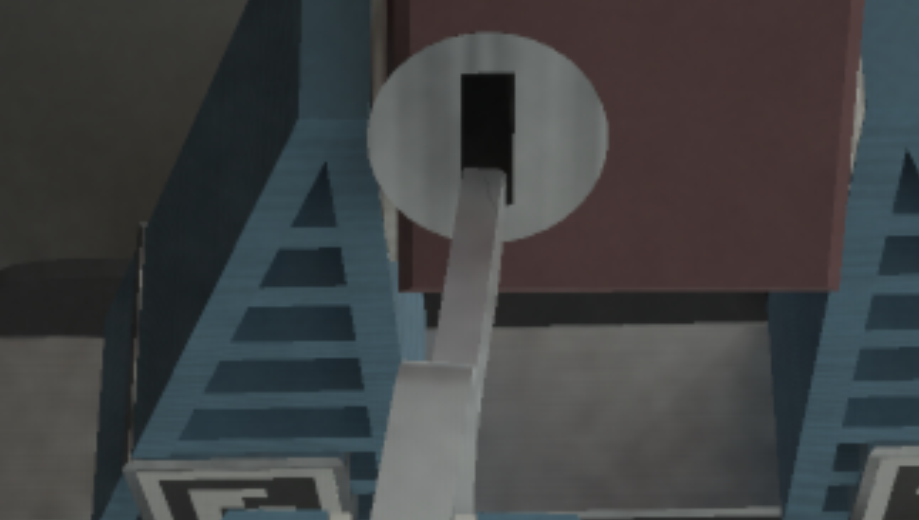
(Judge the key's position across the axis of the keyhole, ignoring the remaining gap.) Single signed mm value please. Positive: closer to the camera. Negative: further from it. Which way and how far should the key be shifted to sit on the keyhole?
3.9

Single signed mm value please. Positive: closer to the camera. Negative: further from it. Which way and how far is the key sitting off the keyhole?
-3.9

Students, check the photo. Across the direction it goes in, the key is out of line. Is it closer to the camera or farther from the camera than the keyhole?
Farther

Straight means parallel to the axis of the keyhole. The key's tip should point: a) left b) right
a

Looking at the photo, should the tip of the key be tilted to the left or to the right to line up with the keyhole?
To the left.
